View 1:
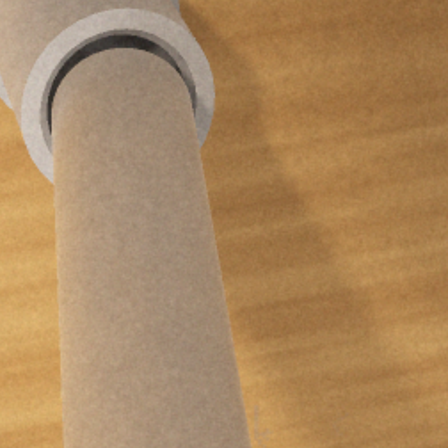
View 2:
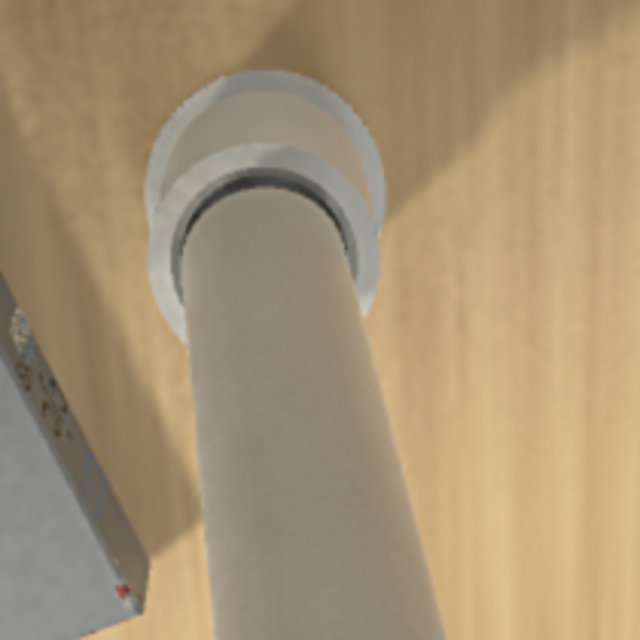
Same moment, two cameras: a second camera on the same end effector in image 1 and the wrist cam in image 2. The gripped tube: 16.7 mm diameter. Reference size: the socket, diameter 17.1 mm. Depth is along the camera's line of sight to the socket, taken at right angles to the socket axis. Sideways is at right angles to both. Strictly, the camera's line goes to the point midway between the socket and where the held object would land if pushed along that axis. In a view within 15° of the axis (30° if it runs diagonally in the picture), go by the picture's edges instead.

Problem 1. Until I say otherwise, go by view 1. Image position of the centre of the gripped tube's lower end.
(121, 116)
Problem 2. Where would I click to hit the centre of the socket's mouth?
(118, 110)
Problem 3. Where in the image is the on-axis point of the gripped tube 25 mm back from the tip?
(134, 238)
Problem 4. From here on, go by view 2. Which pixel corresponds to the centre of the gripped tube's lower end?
(263, 268)
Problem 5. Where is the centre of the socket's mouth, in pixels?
(264, 263)
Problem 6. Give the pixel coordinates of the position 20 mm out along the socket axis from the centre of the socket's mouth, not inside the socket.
(262, 327)
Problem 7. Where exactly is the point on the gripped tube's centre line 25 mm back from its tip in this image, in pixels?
(285, 392)
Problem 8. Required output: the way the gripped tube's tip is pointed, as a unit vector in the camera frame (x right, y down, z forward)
[-0.10, -0.66, 0.75]
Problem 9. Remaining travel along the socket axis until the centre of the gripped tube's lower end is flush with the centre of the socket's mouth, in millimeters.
1.6 mm
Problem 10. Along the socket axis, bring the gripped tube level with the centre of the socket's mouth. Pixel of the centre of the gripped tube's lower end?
(263, 263)
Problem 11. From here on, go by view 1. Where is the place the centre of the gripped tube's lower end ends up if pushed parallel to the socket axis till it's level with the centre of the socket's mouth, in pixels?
(118, 110)
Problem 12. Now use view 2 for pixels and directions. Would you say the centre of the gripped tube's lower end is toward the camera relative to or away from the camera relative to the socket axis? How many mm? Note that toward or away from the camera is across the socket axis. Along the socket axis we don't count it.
0.0 mm
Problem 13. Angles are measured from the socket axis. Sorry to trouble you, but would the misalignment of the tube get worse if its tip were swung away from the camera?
No
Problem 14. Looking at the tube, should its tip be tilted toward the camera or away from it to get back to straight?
away
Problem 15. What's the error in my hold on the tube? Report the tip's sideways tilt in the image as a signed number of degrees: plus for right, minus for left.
-5.0°
